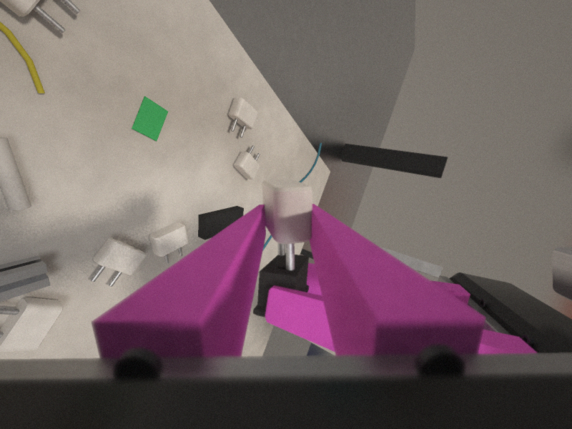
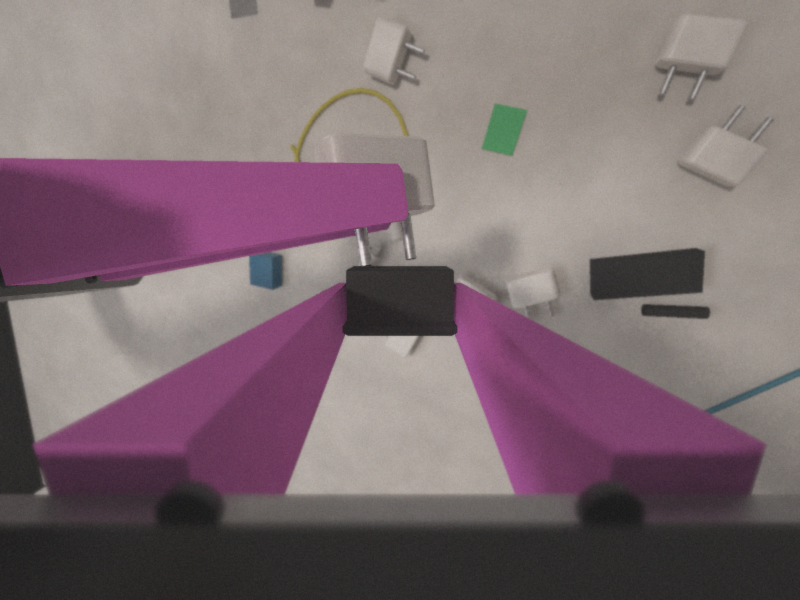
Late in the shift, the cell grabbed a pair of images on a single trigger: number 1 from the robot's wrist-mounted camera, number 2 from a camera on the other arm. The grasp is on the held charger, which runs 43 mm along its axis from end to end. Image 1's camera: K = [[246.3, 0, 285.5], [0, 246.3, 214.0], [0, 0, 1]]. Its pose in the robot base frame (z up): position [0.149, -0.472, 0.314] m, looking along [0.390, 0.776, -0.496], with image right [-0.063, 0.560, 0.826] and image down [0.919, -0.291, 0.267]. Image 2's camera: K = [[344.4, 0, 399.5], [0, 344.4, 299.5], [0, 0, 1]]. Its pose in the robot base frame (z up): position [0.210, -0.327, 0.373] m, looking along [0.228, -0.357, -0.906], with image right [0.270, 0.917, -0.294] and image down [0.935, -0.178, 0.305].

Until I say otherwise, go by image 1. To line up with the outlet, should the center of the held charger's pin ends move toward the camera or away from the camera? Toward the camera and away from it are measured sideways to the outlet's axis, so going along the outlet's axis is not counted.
away

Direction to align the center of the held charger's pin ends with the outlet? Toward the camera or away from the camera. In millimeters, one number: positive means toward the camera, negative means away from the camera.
-3.8

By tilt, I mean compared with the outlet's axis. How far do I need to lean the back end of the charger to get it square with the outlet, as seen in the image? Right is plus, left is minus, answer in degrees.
5°

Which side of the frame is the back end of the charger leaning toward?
Left

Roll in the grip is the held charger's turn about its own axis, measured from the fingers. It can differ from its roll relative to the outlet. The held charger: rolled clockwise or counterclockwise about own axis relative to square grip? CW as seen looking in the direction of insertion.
counterclockwise

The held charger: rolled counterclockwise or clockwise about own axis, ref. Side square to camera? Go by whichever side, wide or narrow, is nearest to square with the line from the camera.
counterclockwise

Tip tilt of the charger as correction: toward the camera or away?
As correction, the tip should be tilted 7° toward the camera.

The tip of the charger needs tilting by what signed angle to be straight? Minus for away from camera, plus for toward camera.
+7°

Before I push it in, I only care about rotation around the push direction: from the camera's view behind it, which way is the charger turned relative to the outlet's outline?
Counterclockwise

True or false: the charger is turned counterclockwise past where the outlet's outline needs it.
True

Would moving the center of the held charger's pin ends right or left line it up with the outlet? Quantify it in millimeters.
right, 0.8 mm
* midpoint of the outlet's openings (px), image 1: (287,262)
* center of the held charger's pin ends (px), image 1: (285,261)
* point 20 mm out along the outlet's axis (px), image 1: (289,227)
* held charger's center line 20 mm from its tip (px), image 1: (285,226)
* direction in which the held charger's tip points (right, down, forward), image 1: [0.01, 0.97, 0.24]
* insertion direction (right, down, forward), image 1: [-0.07, 0.99, 0.12]
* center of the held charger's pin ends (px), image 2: (389,262)
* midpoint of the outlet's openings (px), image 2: (399,267)
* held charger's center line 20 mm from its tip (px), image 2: (381,208)
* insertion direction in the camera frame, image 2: [0.00, 0.99, 0.17]
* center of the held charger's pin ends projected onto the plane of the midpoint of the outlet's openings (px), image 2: (389,267)
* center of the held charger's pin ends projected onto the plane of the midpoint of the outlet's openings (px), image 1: (285,264)
